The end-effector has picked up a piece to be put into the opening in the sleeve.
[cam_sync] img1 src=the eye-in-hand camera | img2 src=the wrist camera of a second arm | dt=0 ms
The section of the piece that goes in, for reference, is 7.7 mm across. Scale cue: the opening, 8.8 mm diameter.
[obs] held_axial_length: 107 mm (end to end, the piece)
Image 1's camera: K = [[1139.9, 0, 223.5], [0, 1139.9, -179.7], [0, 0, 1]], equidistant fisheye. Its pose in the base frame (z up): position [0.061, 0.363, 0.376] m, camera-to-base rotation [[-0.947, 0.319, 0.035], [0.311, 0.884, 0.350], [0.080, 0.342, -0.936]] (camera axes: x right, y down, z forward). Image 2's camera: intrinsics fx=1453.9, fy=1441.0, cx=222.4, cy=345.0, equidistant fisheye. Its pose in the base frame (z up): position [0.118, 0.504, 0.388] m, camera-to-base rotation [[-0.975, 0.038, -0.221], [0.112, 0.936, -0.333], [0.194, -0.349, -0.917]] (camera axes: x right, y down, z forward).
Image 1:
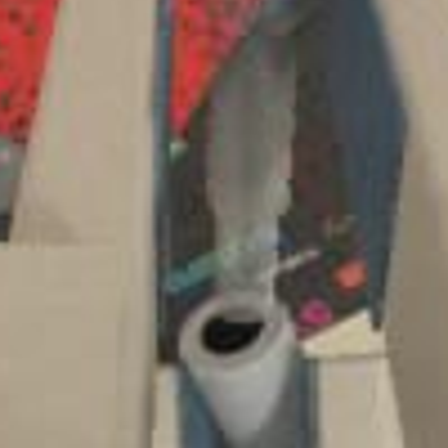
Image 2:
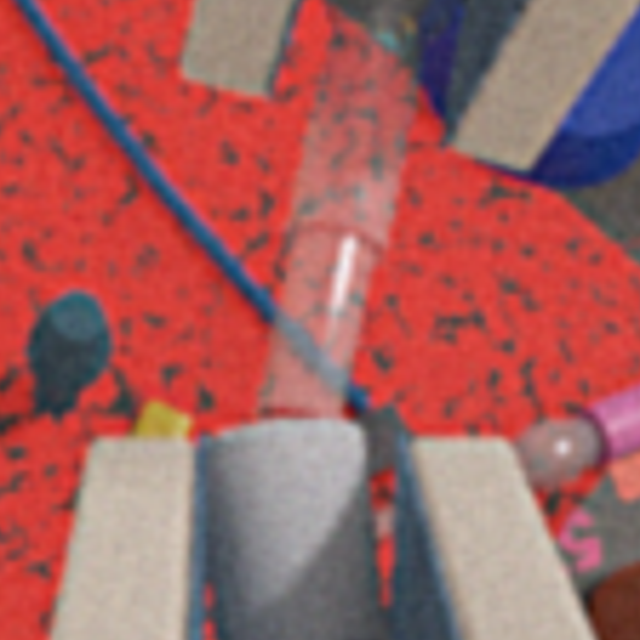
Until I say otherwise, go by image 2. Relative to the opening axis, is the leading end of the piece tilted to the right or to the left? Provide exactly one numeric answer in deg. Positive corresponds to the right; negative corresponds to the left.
-19
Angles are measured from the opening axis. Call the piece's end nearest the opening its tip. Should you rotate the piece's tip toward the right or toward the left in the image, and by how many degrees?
Toward the right, 19°
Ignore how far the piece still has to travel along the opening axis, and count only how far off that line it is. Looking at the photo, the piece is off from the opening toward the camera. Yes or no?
No
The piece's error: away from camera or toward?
Away from the camera.
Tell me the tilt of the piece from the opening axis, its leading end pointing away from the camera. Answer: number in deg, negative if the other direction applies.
-5
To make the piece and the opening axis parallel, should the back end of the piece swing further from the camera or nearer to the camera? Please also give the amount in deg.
5° nearer
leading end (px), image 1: (243, 304)
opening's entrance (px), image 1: (231, 330)
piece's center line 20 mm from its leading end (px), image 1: (247, 187)
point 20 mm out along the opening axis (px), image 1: (180, 225)
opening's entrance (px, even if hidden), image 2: (277, 442)
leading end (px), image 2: (295, 424)
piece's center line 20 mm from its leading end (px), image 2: (336, 233)
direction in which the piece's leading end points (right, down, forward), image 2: [-0.22, 0.90, -0.38]
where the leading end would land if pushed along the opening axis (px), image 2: (298, 447)
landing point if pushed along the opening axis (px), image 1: (248, 314)
